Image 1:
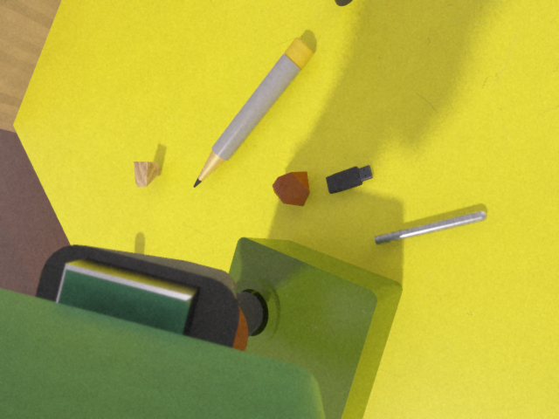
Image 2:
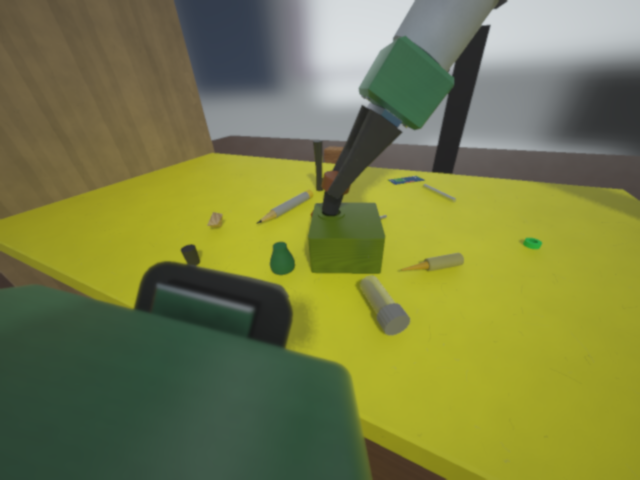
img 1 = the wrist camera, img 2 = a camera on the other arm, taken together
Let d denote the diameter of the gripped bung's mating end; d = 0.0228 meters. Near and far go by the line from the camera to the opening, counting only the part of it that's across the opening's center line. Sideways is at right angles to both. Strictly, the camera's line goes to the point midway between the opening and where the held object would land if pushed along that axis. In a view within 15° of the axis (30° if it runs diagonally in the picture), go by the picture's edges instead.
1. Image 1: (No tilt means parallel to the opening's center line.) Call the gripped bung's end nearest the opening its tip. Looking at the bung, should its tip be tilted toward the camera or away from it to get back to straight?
toward
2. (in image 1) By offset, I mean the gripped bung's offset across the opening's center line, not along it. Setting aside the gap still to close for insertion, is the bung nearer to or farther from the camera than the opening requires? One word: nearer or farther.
farther
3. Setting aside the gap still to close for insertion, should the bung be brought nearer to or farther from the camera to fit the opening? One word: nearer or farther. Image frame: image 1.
nearer
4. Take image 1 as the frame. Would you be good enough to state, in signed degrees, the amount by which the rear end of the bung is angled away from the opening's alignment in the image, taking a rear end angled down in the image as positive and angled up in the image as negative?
+8.4°
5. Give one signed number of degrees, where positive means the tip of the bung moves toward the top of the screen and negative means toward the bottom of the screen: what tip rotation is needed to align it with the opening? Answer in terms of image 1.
-8.4
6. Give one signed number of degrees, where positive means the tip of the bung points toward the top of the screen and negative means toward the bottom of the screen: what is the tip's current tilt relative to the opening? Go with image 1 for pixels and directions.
8.4
